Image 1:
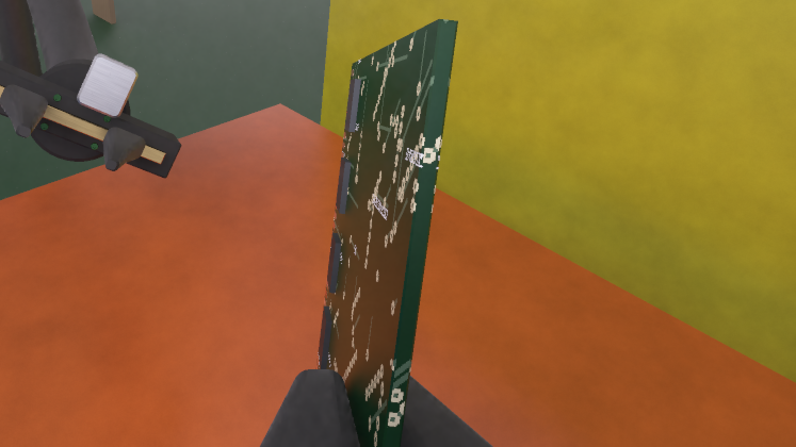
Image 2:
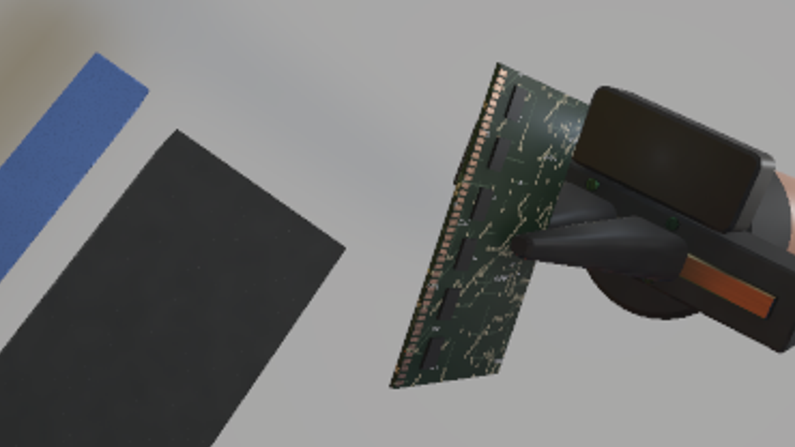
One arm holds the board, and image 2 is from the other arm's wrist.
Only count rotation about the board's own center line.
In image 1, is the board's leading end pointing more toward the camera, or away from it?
Away
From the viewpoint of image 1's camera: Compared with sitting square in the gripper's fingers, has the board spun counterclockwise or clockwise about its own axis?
Clockwise
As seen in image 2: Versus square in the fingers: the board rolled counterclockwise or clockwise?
Counterclockwise
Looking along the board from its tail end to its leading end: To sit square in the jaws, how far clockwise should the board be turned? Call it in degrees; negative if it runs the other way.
-6
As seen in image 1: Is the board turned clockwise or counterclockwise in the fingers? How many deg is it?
Clockwise, 6°
